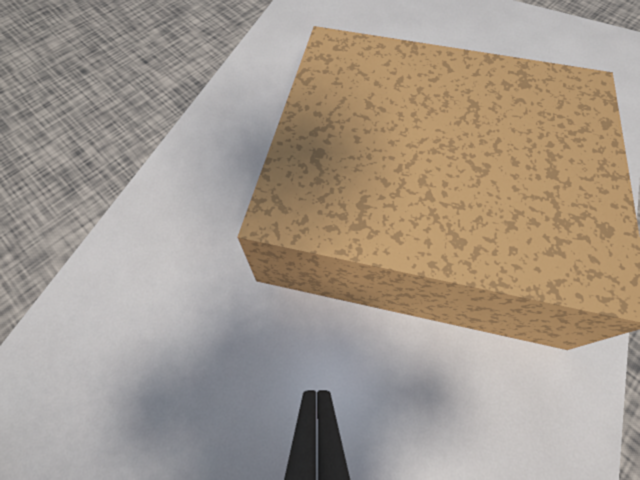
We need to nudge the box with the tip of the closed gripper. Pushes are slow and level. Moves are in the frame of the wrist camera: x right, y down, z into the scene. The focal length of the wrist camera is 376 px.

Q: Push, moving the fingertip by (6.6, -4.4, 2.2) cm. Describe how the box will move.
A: It slides, and turns counterclockwise by about 20° (seen from above).
